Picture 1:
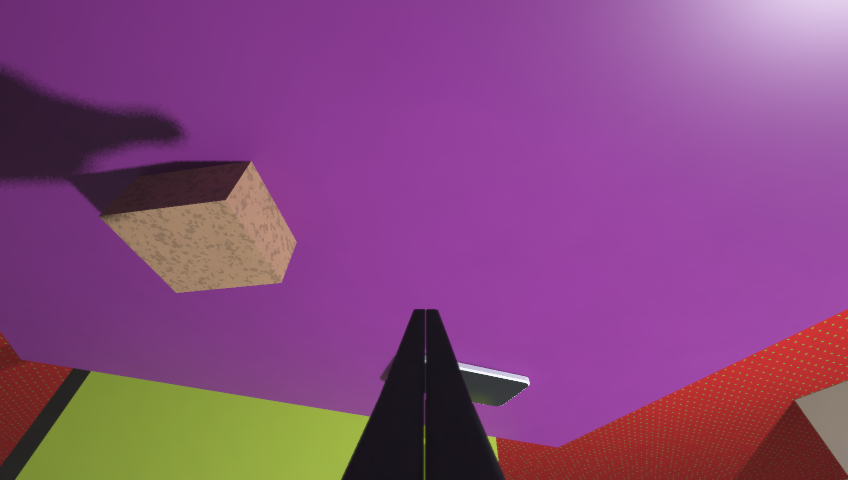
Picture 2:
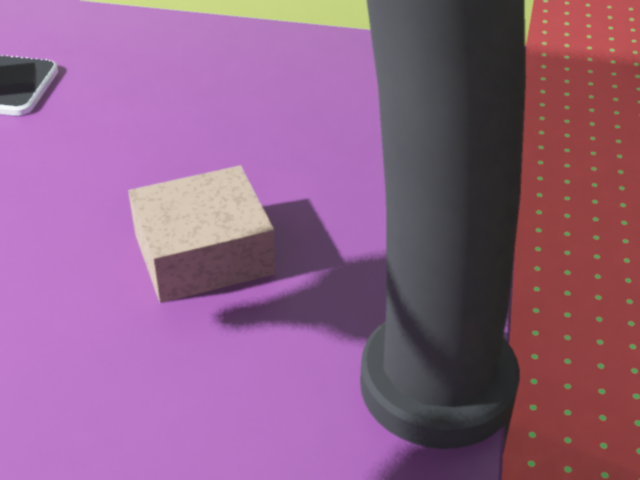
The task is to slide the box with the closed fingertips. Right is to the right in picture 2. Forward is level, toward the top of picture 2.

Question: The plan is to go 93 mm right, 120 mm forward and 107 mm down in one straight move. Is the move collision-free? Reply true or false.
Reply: false
